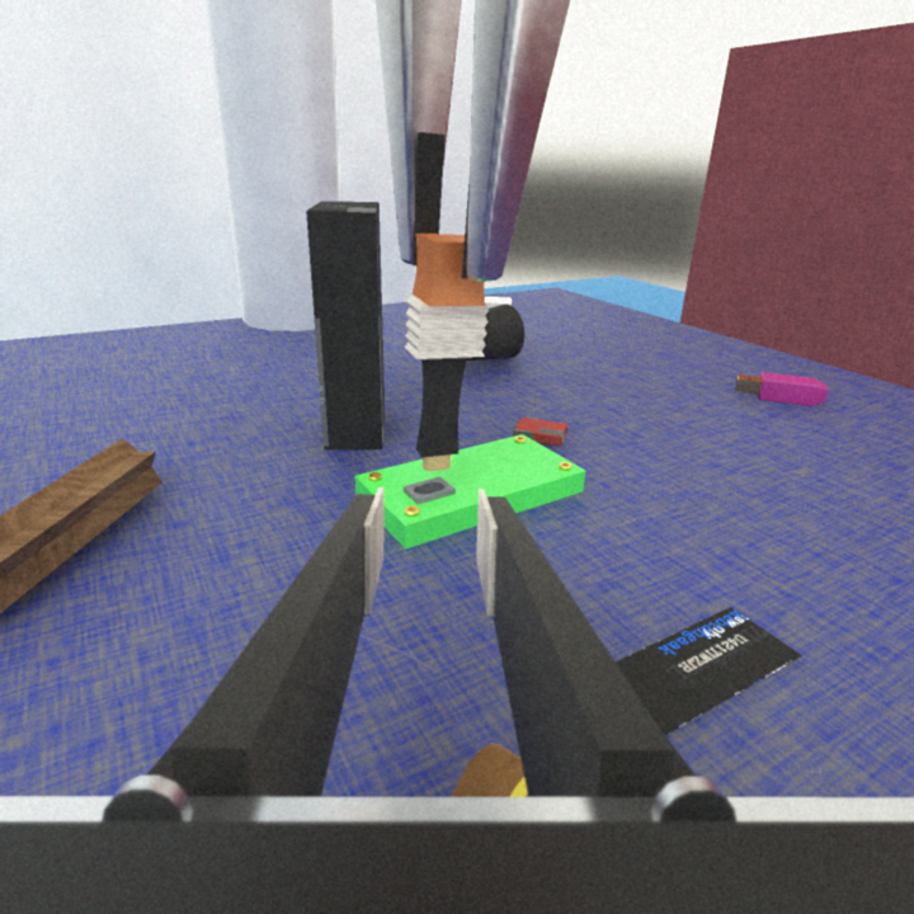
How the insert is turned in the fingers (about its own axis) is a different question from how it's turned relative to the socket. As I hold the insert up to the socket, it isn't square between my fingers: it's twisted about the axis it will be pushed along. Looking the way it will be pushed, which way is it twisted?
Clockwise
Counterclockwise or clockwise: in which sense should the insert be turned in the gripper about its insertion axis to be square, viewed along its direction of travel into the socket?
Counterclockwise
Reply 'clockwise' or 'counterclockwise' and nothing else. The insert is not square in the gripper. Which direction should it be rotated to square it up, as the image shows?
counterclockwise
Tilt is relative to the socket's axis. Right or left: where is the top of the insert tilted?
right
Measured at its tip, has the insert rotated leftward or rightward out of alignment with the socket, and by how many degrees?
Leftward, 3°
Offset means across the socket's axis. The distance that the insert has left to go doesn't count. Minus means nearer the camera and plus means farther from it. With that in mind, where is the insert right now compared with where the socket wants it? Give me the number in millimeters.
-1.5 mm
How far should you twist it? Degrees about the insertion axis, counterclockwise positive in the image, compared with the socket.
+11
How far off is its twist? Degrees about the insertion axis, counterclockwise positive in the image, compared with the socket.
-11
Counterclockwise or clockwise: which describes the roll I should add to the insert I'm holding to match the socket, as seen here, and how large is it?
Counterclockwise, 11°.
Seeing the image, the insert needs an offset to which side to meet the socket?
The left
